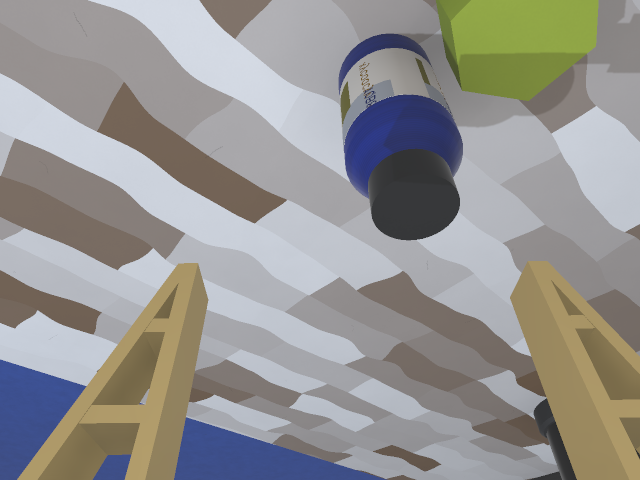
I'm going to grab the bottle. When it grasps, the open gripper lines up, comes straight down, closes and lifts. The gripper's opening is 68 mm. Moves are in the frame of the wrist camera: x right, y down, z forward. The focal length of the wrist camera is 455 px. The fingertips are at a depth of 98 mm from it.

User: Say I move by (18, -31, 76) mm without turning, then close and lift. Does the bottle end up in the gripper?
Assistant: Yes.

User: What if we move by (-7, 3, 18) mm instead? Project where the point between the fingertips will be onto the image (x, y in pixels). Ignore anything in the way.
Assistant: (329, 286)

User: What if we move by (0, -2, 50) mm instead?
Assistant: (347, 262)

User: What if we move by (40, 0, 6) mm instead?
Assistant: (534, 278)

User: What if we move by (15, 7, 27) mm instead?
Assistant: (406, 297)
